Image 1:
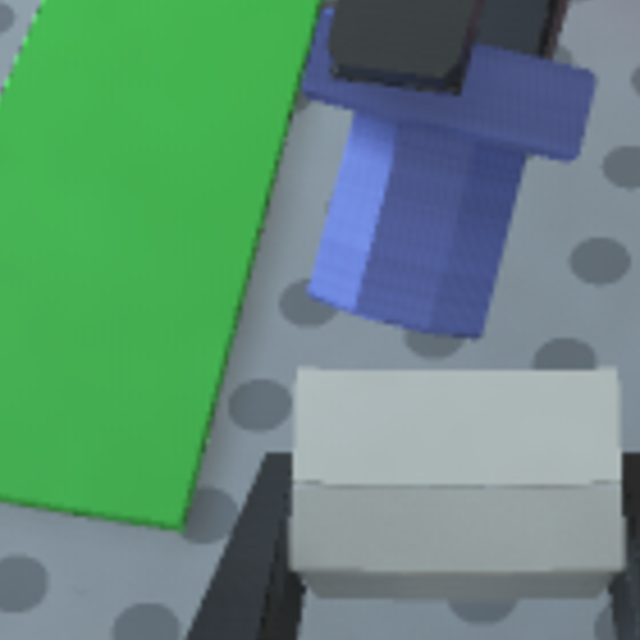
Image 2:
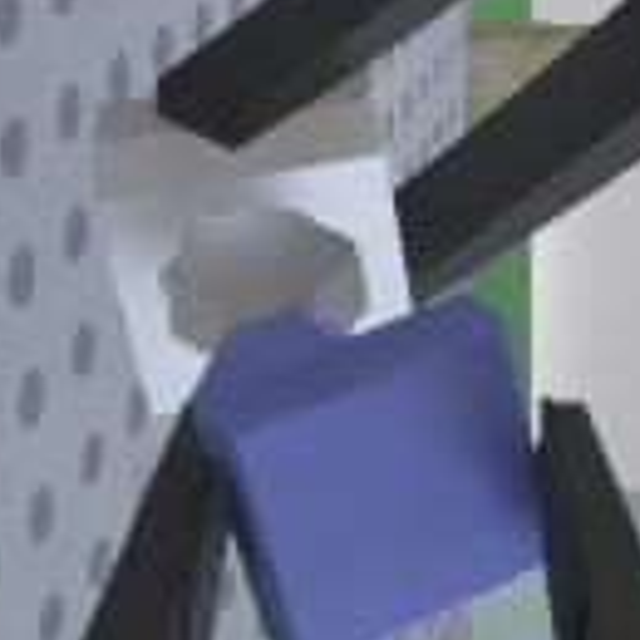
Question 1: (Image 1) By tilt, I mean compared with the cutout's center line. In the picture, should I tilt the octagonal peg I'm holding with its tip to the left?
No
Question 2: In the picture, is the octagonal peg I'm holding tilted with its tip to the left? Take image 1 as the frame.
Yes
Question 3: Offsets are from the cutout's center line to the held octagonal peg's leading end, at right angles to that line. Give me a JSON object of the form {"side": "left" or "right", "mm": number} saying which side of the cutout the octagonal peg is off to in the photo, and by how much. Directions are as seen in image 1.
{"side": "left", "mm": 7.7}
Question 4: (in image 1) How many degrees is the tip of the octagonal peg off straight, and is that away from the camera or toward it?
21°, away from the camera
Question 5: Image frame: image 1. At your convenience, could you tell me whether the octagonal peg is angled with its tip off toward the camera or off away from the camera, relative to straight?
Away
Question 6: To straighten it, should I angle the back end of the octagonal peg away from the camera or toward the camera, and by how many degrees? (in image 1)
Away from the camera, 21 degrees
